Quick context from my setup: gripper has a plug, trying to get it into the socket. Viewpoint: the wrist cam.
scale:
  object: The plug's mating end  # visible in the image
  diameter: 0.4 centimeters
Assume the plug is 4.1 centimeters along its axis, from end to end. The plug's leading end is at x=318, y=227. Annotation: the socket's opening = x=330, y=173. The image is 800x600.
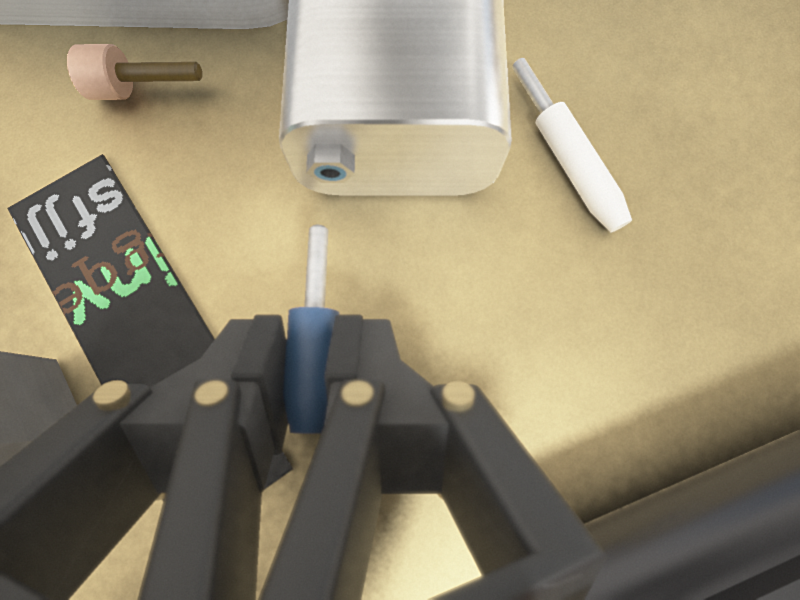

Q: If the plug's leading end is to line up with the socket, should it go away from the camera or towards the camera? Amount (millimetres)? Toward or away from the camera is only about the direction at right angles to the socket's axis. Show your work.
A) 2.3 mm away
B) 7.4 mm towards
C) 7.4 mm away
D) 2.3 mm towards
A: Leading end at x=318, y=227, socket at x=330, y=173
Gap along the axis ≈ 13.7 mm
Pushed straight in, it lands at x=321, y=167
Its miss has a component of 5.1 px towards the camera
Scale that way ≈ 2.22 px/mm
Offset = 5.1 / 2.22 = 2.3 mm
Answer: A
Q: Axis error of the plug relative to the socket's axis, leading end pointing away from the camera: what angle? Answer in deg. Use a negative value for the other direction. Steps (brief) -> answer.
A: If it were straight, the plug would be seen about 69° from end-on
It's seen about 69° from end-on
Its rear end leans 69 - 69 = 0°
Answer: 0
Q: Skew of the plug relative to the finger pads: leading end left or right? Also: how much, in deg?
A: 0°
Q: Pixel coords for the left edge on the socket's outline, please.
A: x=320, y=172
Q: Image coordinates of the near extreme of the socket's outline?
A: x=330, y=168
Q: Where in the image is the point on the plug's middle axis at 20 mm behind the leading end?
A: x=313, y=322
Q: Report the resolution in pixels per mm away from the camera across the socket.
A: 2.2
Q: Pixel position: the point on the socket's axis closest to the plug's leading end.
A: x=327, y=231
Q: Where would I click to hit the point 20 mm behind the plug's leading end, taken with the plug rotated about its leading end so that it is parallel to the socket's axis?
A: x=314, y=322
